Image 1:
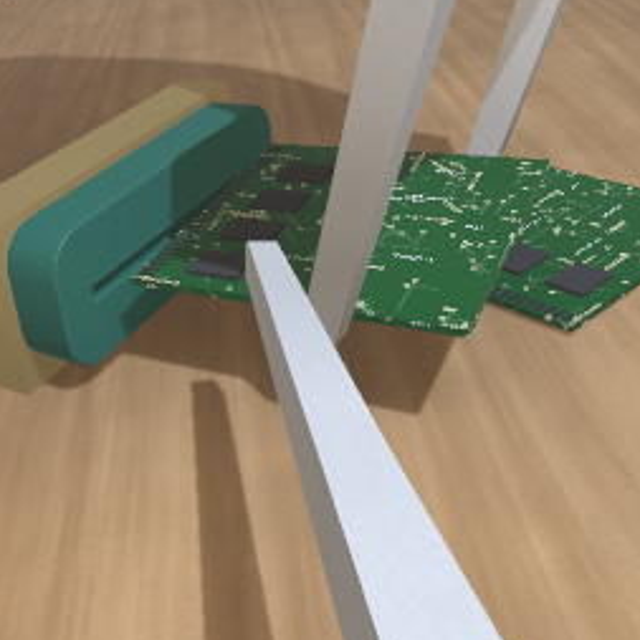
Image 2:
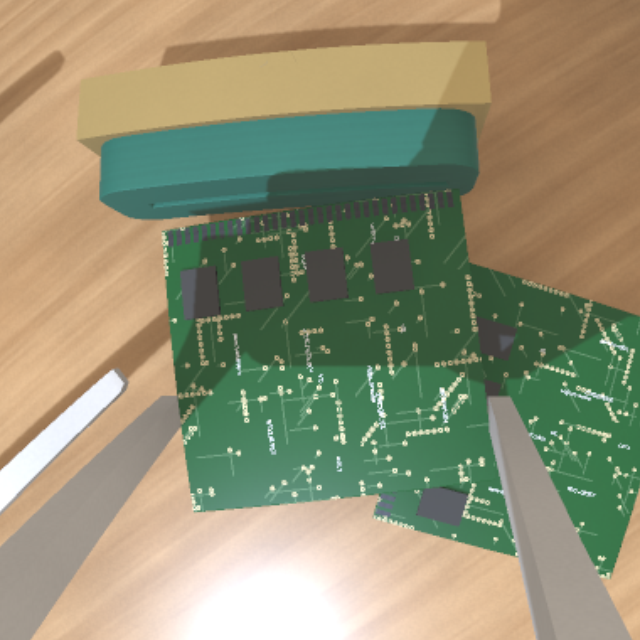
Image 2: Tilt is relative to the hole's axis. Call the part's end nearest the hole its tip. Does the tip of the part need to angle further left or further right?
Further right
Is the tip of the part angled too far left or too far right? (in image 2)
Too far left
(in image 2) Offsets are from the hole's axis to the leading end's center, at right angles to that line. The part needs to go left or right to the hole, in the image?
Left
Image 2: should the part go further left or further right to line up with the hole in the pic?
further left
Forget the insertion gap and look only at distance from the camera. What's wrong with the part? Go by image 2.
Too close to the camera.
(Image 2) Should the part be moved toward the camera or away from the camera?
away from the camera
